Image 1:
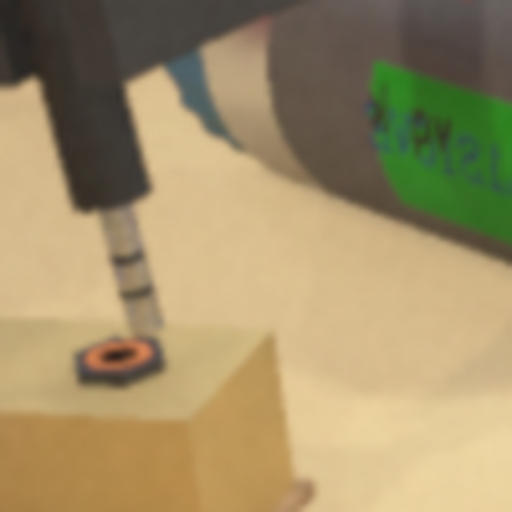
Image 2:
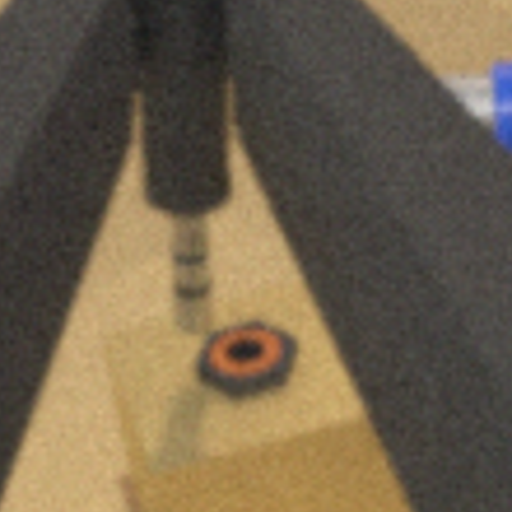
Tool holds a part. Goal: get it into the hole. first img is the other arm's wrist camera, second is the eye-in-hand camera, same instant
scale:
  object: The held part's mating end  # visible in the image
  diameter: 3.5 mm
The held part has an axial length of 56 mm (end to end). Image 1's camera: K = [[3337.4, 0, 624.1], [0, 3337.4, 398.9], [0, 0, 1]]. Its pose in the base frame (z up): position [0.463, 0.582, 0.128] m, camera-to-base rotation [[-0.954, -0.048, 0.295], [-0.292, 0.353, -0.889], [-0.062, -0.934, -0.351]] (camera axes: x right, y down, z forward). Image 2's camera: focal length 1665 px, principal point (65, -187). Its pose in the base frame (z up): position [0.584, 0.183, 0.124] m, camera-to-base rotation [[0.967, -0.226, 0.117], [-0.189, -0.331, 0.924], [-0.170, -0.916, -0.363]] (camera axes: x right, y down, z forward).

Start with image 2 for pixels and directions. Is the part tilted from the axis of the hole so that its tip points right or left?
Left
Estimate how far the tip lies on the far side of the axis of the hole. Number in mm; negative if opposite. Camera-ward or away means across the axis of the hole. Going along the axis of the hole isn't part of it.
+1
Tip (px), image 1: (148, 333)
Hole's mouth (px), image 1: (118, 355)
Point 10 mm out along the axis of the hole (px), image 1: (103, 261)
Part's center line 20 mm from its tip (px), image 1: (96, 139)
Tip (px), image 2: (193, 328)
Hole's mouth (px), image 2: (245, 351)
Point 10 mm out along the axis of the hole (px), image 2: (228, 257)
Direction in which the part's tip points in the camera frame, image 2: [0.06, 0.95, 0.30]
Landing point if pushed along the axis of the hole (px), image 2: (198, 356)
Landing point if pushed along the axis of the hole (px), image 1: (152, 362)
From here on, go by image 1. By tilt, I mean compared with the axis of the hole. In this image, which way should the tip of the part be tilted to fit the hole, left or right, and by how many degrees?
Left, 5.5 degrees
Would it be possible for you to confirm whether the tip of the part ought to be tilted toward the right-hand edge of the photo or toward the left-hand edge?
It ought to be tilted toward the left-hand edge.
